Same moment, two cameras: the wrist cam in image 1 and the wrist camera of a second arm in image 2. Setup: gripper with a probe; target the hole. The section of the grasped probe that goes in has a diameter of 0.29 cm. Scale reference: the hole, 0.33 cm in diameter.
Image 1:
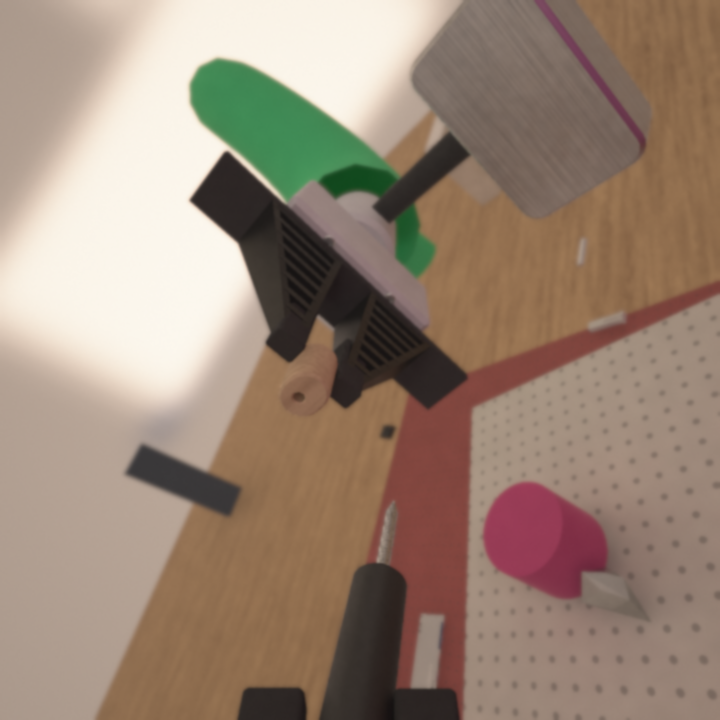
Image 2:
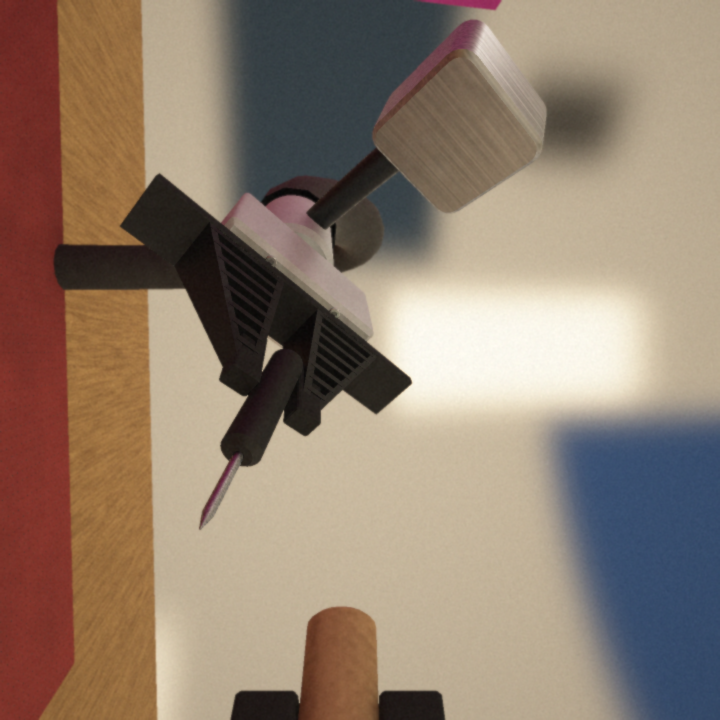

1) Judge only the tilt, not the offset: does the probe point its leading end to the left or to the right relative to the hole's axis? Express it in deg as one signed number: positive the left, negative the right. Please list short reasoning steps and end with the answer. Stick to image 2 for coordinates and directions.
Leading end at (199, 529)
50 mm back along its center line: (269, 397)
If it were straight, that would be at (246, 395)
The difference has a component of 22.5 px to the right
At about 3.34 px/mm, that's 22.5 / 3.34 = 6.7 mm
Its tail end leans asin(6.7 / 50) = 8° that way, so its leading end points to the left
Answer: 8

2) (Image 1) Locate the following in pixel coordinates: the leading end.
(393, 501)

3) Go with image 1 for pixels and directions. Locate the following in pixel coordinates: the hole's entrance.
(298, 398)

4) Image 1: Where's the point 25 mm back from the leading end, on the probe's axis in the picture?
(380, 581)

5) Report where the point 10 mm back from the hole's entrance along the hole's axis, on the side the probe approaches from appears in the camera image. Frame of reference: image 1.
(291, 419)

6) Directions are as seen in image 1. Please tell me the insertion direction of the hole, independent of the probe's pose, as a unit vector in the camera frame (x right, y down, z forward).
[0.07, -0.47, 0.88]

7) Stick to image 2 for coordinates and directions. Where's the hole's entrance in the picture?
(345, 631)

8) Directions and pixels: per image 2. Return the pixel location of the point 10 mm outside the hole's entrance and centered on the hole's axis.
(346, 583)

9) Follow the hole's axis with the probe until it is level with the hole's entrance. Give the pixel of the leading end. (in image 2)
(169, 614)

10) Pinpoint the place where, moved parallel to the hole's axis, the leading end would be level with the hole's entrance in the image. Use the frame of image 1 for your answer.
(394, 453)
